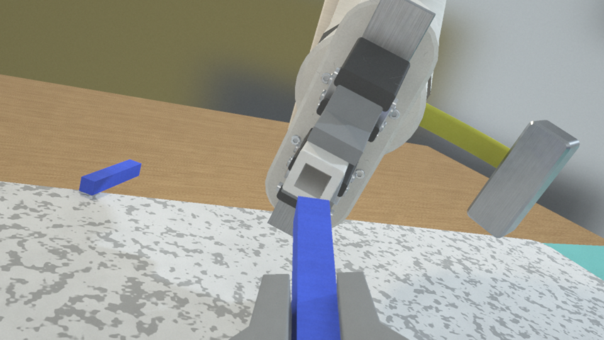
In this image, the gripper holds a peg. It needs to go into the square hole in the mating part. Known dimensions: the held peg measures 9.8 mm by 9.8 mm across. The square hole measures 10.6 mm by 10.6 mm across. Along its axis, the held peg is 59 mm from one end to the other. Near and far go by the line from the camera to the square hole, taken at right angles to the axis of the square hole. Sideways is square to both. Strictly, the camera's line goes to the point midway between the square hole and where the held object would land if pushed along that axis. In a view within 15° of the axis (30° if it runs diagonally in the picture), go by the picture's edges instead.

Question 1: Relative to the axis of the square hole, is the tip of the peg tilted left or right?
left

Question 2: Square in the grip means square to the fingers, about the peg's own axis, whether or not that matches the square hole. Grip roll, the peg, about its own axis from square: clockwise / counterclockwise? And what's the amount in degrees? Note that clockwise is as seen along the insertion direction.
clockwise, 11°

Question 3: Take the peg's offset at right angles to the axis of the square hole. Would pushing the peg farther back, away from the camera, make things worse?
No

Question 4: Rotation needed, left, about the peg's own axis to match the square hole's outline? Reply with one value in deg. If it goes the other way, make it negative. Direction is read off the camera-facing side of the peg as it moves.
-15

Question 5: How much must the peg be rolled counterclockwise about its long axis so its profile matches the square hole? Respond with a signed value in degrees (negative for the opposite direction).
-15

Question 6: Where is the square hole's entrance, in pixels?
x=312, y=181

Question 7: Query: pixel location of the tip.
x=311, y=211

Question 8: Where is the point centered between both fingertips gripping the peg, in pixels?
x=314, y=305

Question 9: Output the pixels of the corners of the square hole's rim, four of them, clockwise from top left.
x=305, y=162, x=331, y=176, x=319, y=199, x=293, y=185

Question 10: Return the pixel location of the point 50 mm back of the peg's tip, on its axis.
x=314, y=329

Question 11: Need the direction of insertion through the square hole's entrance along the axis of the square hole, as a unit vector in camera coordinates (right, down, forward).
[0.23, -0.38, 0.90]

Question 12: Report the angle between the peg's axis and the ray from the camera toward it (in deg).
33°

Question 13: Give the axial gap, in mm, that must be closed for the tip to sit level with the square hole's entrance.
26.0 mm

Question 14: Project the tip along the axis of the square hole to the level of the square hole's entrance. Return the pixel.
x=326, y=178

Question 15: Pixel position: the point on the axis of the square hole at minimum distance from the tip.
x=295, y=214
